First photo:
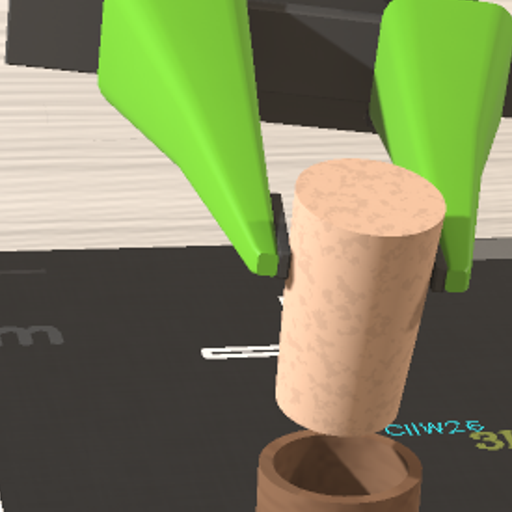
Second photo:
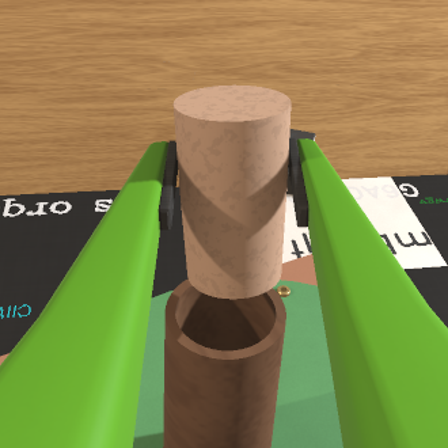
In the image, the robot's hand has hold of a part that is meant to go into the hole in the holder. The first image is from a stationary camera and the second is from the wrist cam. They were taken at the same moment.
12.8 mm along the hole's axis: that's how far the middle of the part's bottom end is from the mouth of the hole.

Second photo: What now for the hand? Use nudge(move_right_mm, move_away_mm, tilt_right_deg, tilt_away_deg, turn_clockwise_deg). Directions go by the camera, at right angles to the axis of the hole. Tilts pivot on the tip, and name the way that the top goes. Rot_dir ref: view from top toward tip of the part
nudge(-1.4, 0.3, 4, -9, 0)
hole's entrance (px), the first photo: [340, 464]
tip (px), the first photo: [337, 400]
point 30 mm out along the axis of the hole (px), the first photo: [350, 313]
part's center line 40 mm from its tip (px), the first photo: [369, 207]
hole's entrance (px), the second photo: [225, 311]
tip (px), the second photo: [234, 271]
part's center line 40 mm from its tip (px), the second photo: [232, 111]
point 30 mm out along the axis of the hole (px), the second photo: [232, 211]
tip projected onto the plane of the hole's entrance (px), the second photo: [231, 312]
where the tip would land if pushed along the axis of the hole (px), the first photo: [333, 463]
